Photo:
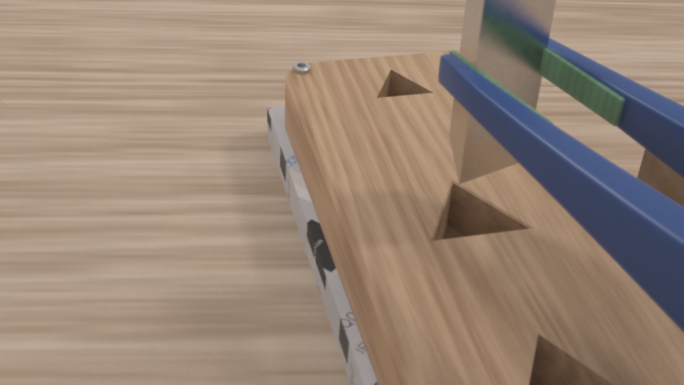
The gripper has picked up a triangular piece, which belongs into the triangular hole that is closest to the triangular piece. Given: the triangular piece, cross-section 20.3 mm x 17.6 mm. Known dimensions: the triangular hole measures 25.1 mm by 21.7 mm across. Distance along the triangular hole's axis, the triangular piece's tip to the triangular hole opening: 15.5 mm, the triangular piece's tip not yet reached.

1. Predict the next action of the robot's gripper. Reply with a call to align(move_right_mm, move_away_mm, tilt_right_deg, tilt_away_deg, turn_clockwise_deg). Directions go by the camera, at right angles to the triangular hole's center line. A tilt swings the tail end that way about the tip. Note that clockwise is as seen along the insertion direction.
align(0.6, -0.2, 0, 0, 18)
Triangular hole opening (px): x=472, y=215
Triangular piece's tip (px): x=477, y=163
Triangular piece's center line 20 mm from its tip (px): x=488, y=91
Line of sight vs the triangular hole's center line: 53°
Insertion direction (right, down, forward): [-0.05, 0.80, 0.60]
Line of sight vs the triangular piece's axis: 55°
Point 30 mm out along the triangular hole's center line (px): x=488, y=113
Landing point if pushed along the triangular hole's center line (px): x=469, y=214
